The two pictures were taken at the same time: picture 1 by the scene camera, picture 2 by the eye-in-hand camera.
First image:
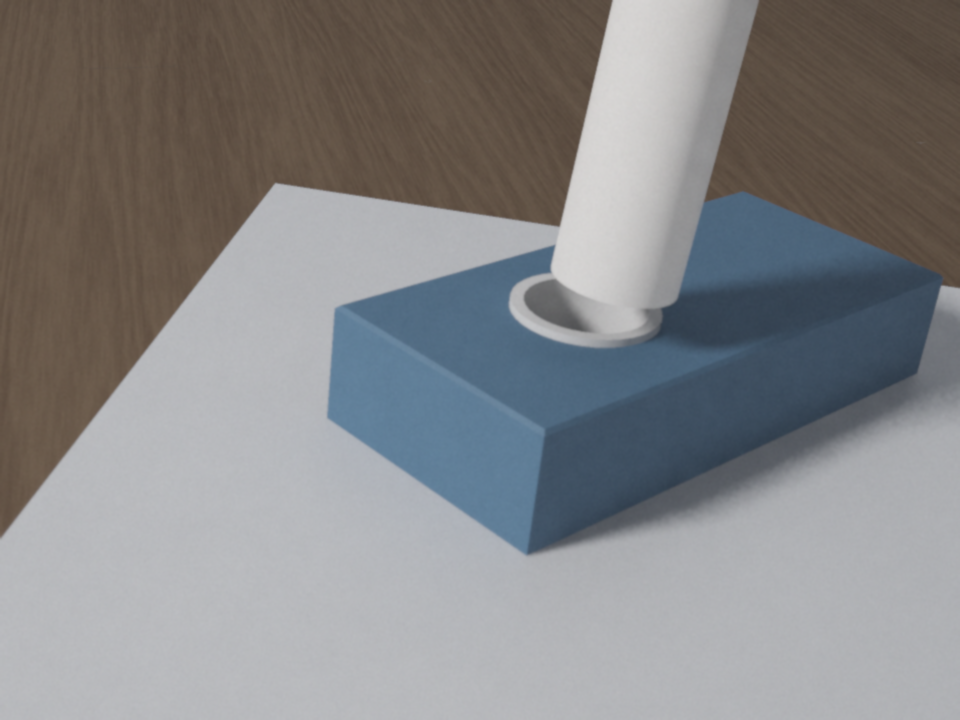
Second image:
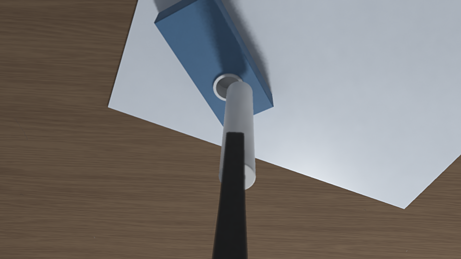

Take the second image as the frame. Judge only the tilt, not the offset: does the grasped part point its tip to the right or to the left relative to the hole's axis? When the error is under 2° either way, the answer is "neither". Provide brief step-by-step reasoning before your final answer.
Tip at (239, 93)
30 mm back along its center line: (238, 115)
If it were straight, that would be at (239, 119)
The difference has a component of 0.7 px to the left
At about 1.73 px/mm, that's 0.7 / 1.73 = 0.4 mm
Its back end leans asin(0.4 / 30) = 1° that way, so its tip points to the right
Final answer: neither
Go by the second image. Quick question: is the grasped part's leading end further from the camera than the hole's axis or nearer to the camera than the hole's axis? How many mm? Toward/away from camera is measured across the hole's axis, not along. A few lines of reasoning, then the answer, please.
The second image: tip at (239, 93), hole at (228, 88)
The first image: tip at (614, 280), hole at (586, 304)
Let g be the gap along the axis, d the offset away from the second image's camera, and s the offset to the right in the second image
s ≈ 7.1 mm
In the second image it looks 2.9 mm out along the axis: 0.51 g + 0.86 d - 0.02 s = 2.9
In the first image it looks 3.6 mm out along the axis: 0.91 g - 0.15 d - 0.39 s = 3.6
Solving: g = 6.9 mm, d = -0.6 mm
Final answer: Nearer, 0.6 mm
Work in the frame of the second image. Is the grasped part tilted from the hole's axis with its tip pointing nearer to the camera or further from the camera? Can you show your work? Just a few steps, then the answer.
Tip at (239, 93)
30 mm back along its center line: (238, 115)
If it were straight, that would be at (239, 119)
The difference has a component of 3.9 px nearer to the camera
At about 1.42 px/mm, that's 3.9 / 1.42 = 2.7 mm
Its back end leans asin(2.7 / 30) = 5° that way, so its tip points further from the camera
Final answer: Further
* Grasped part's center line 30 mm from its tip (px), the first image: (672, 53)
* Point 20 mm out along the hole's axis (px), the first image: (608, 164)
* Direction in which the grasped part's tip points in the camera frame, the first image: [-0.19, 0.89, 0.42]
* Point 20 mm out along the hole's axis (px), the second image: (228, 104)
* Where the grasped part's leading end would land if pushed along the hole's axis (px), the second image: (239, 87)
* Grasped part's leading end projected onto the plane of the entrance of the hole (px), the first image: (606, 328)
